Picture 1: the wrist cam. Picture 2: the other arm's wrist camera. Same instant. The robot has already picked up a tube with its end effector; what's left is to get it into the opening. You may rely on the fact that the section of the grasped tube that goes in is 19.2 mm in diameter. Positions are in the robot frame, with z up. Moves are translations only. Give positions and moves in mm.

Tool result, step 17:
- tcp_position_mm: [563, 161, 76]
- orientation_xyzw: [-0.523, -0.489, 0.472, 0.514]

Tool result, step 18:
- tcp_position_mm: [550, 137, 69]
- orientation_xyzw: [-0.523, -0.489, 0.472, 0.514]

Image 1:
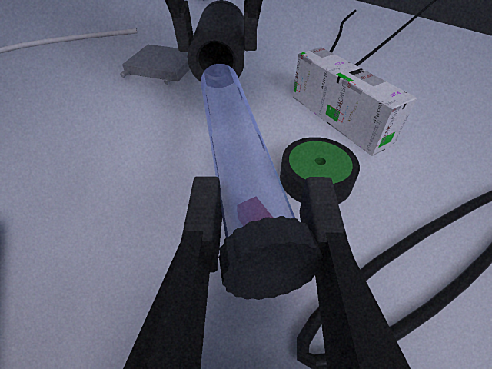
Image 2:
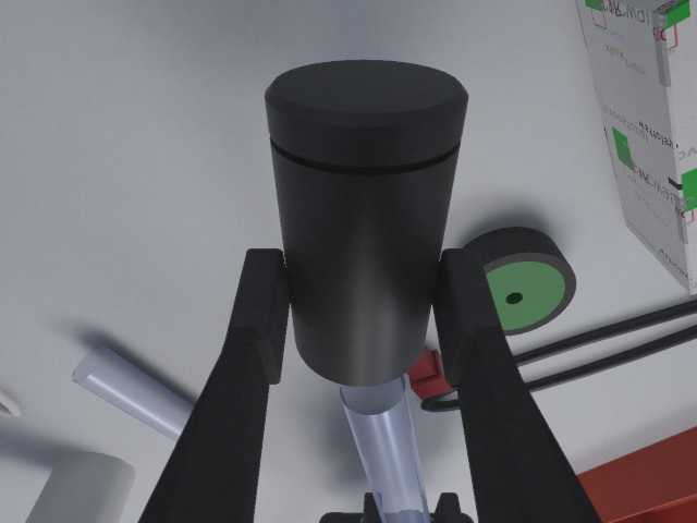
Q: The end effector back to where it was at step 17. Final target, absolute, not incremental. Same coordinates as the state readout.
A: [563, 161, 76]
